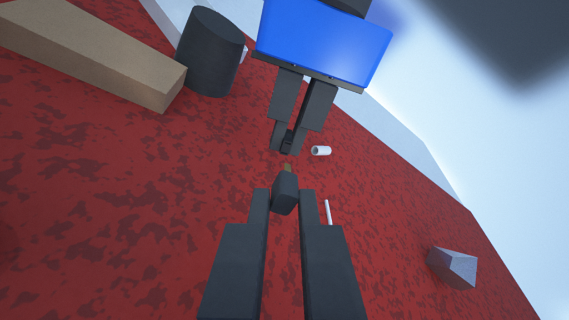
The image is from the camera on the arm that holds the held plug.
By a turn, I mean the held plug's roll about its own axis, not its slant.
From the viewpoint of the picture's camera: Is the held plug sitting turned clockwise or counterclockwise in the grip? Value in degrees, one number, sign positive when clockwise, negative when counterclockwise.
24
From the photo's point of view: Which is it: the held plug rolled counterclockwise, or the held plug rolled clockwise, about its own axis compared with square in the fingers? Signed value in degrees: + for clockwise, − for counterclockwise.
24
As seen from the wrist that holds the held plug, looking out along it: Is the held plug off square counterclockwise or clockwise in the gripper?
clockwise
